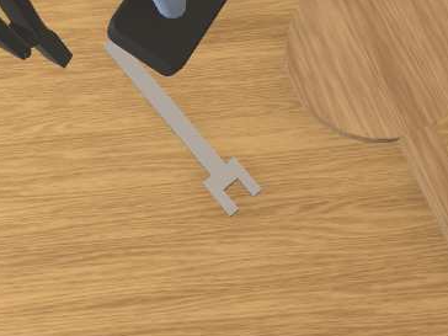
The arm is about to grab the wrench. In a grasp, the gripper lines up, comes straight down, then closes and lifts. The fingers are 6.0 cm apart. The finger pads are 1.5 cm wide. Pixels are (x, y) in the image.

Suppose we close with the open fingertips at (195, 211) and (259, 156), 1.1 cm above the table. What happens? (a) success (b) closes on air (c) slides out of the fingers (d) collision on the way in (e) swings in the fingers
b
